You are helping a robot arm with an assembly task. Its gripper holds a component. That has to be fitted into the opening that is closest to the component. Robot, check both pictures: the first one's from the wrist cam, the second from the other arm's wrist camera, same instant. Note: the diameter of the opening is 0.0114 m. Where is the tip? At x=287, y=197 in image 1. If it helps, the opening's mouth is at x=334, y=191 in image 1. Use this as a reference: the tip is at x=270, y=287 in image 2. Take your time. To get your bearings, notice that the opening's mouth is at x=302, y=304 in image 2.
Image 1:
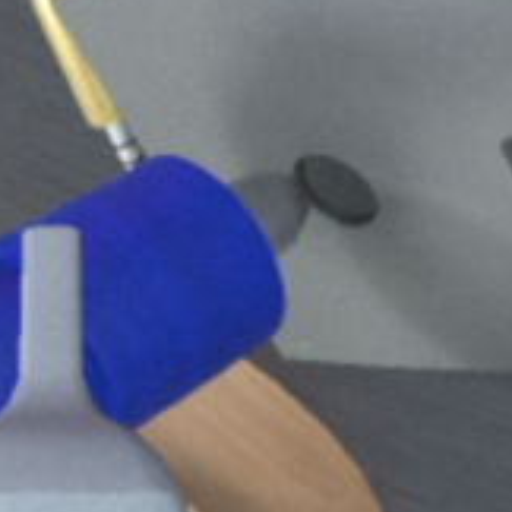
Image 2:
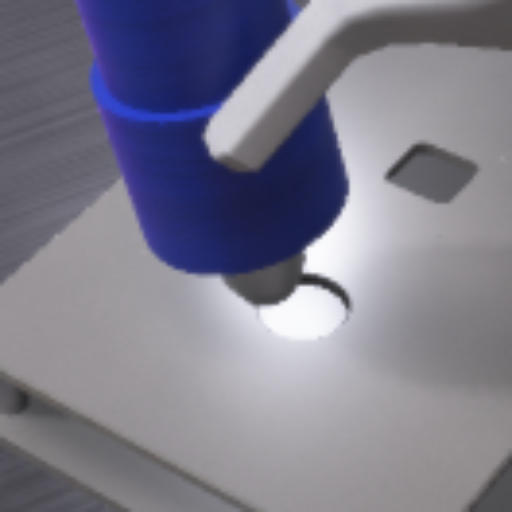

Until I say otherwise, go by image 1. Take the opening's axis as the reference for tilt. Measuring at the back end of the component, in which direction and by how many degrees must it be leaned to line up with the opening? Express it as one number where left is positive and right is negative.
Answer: -14°

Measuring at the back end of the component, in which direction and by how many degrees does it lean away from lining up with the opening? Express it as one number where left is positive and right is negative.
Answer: +14°
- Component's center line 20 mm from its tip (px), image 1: x=159, y=279
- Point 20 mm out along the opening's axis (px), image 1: x=239, y=306
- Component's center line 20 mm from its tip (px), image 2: x=231, y=162
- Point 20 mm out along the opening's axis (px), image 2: x=305, y=183
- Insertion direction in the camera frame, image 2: [0.07, 0.73, 0.68]
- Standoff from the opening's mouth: 4.0 mm
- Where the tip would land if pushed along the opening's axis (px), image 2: x=270, y=310
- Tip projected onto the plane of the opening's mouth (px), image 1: x=305, y=176

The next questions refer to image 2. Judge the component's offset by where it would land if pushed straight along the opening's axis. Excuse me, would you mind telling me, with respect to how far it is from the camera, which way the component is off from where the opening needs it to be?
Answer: Too near the camera

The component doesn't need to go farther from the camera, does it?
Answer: Yes, it does.

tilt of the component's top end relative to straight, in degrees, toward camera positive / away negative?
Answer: -2°

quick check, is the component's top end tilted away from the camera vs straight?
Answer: yes
